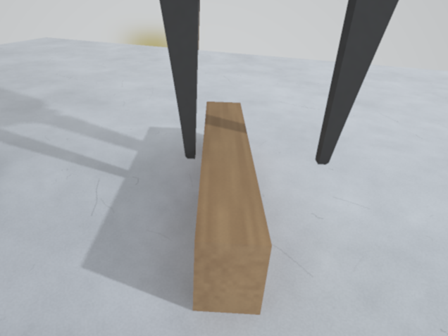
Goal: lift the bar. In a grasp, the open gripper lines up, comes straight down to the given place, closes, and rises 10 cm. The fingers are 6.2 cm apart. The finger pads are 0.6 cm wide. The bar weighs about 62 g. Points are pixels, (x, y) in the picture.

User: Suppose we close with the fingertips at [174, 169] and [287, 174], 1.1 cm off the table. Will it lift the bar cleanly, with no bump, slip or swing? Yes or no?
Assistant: Yes
